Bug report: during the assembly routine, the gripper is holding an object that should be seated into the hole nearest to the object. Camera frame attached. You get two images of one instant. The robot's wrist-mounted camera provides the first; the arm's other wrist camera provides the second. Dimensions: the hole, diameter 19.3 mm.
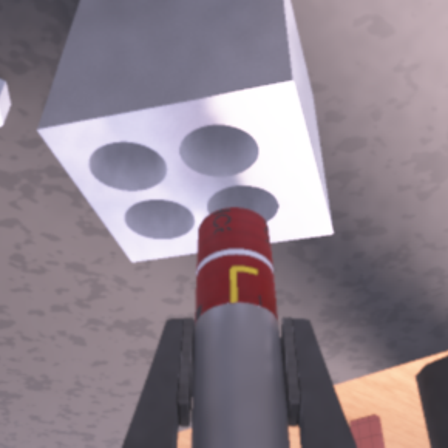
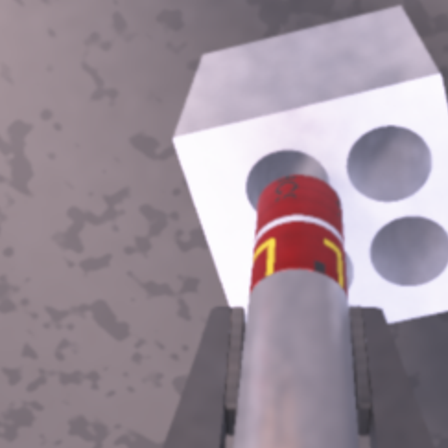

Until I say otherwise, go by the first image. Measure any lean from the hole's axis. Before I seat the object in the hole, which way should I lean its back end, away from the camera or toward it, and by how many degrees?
Away from the camera, by 8 degrees.

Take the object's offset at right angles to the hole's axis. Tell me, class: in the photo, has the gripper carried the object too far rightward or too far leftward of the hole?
It has carried it too far leftward.
